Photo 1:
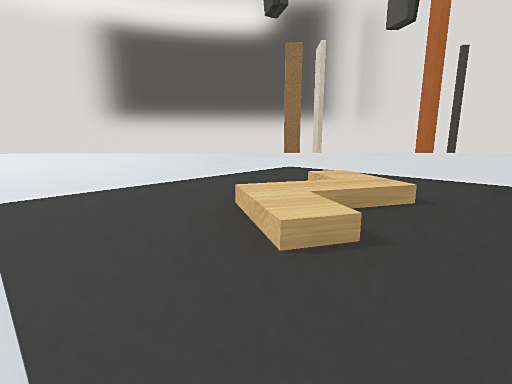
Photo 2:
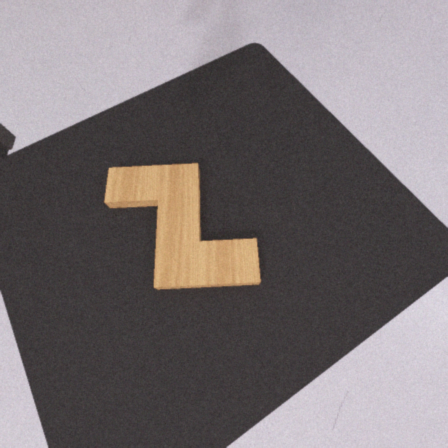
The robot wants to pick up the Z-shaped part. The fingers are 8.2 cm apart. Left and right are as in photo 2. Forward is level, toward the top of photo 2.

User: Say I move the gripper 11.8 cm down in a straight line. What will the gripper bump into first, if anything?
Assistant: The table
